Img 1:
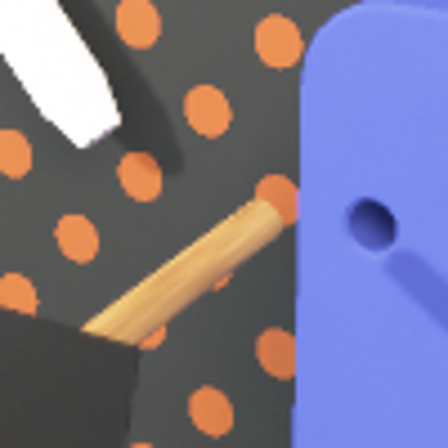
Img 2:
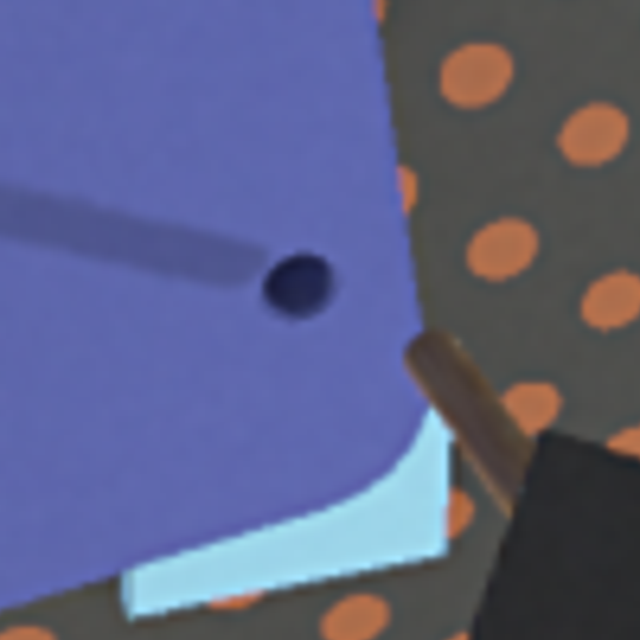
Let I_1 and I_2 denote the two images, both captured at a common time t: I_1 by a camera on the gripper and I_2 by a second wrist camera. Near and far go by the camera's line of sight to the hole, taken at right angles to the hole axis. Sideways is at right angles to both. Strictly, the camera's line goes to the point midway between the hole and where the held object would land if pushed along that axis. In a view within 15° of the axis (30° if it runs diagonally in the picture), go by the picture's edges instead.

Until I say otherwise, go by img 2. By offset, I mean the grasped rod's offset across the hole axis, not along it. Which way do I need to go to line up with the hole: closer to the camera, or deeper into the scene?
Closer to the camera.

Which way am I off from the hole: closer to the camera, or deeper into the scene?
Deeper into the scene.

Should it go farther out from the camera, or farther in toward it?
Farther in toward the camera, 4.0 mm.

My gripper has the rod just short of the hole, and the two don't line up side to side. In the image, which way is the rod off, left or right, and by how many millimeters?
Right, 6.9 mm

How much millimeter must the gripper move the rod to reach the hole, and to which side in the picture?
6.9 mm to the left

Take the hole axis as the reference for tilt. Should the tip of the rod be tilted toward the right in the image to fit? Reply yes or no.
yes

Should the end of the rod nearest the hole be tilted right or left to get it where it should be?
right

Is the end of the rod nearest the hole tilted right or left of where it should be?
left

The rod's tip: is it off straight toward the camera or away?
Away, by 7.7°.

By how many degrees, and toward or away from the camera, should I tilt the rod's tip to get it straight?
7.7 degrees, toward the camera.
